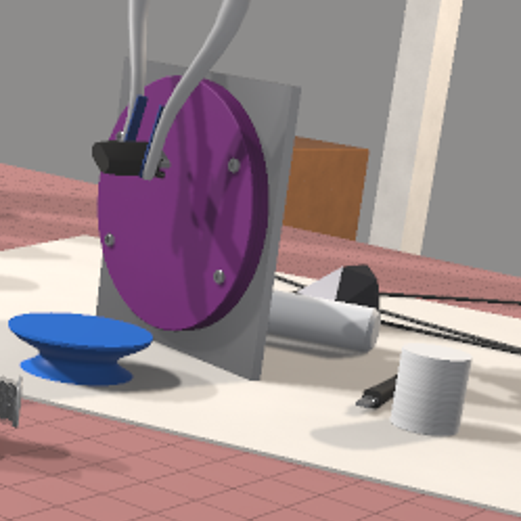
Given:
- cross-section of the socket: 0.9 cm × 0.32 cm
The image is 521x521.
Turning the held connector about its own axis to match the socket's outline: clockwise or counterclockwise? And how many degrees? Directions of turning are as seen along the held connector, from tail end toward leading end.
Can't tell exactly from this view: somewhere between 12 degrees counterclockwise and 50 degrees counterclockwise. I'd look again from closer, or from another side.
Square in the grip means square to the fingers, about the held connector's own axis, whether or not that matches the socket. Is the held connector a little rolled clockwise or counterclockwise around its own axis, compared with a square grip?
clockwise
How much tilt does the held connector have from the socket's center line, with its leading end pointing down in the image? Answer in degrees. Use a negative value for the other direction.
-1
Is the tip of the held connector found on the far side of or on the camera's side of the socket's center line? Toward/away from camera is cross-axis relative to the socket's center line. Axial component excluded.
camera's side
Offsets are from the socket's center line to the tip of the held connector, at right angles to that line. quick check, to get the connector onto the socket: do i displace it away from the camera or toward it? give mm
away from the camera, 14.4 mm
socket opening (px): (158, 173)
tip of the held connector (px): (165, 159)
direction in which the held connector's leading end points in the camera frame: [0.78, -0.08, 0.62]
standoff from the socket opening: 0.76 cm
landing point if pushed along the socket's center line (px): (181, 160)
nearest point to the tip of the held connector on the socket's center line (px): (142, 172)
